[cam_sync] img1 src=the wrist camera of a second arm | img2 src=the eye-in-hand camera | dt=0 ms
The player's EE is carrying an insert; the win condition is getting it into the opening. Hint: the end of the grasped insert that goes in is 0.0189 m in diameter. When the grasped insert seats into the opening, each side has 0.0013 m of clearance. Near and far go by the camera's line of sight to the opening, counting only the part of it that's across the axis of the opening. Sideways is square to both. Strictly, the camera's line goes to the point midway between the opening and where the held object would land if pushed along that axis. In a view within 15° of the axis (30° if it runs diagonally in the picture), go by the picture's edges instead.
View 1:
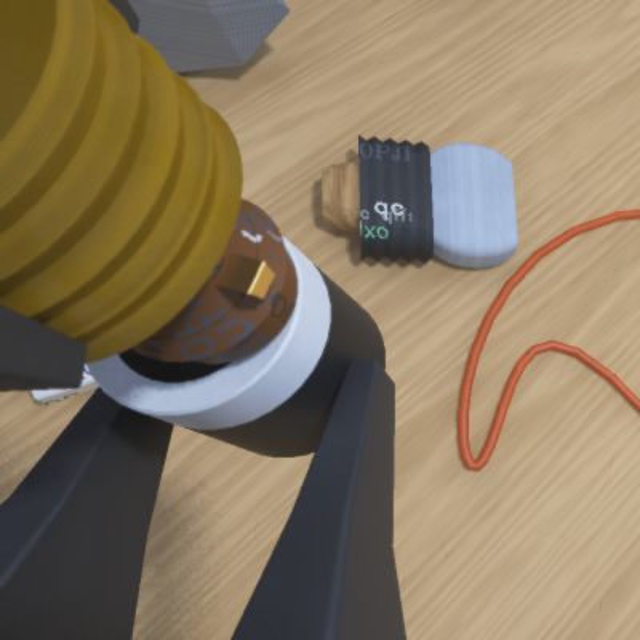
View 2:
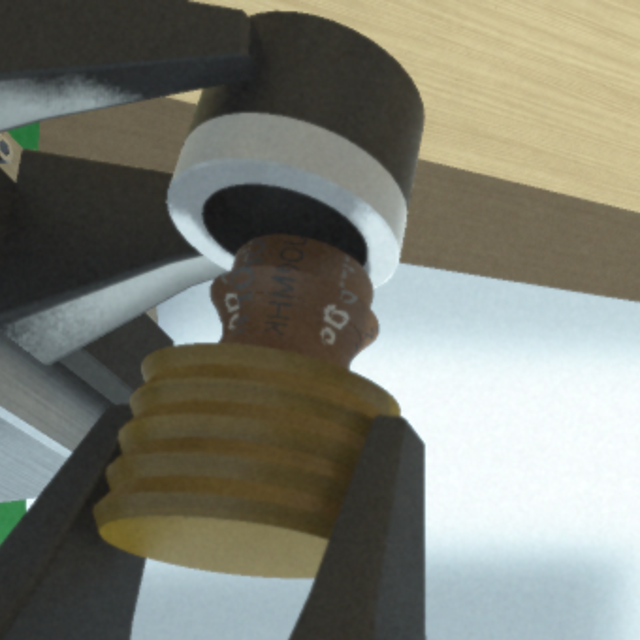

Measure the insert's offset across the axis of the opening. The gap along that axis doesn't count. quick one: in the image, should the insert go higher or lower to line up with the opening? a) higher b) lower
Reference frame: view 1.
b

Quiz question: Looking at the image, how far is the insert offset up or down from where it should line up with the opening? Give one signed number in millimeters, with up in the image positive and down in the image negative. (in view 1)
+3.7 mm

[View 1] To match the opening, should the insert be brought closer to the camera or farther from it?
Farther

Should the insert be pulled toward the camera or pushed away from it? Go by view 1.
pushed
